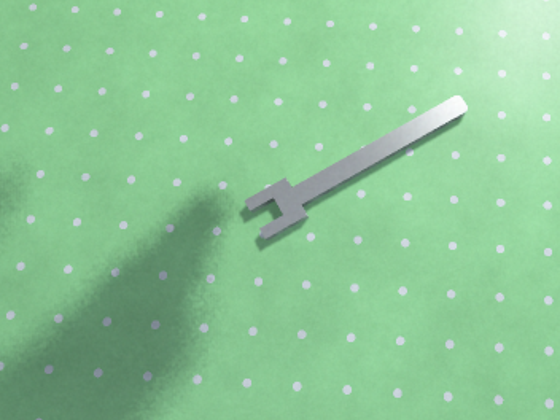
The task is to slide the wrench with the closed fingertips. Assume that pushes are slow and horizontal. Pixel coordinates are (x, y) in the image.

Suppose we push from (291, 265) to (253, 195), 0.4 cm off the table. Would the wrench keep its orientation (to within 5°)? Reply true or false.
false
